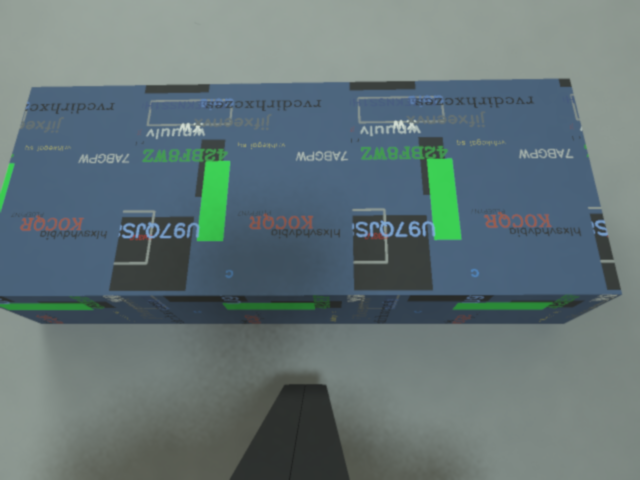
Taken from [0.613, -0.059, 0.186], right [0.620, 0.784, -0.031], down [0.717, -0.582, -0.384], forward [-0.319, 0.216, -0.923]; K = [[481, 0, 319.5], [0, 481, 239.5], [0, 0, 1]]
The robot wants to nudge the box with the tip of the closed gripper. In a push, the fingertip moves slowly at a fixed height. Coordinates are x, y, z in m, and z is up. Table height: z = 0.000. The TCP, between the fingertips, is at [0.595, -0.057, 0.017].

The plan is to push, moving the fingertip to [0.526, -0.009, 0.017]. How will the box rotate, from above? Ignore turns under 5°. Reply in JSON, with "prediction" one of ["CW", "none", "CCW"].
{"prediction": "none"}
